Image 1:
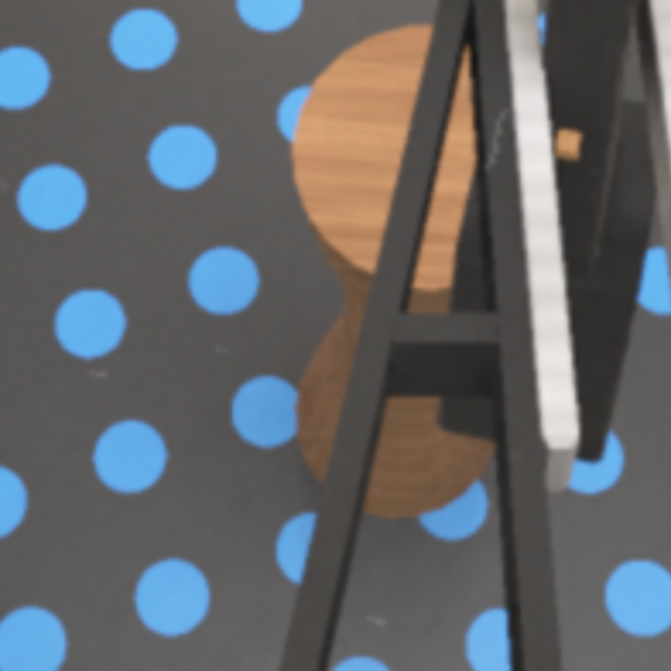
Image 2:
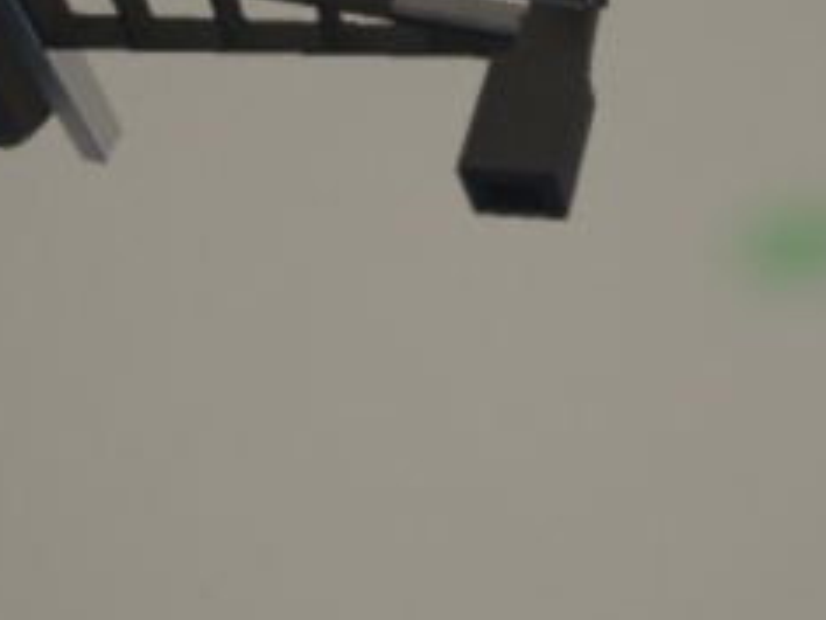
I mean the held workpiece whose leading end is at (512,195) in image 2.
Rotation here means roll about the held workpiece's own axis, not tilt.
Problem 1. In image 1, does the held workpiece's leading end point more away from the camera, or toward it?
away

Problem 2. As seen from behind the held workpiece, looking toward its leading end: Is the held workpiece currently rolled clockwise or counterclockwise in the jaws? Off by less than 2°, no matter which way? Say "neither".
clockwise
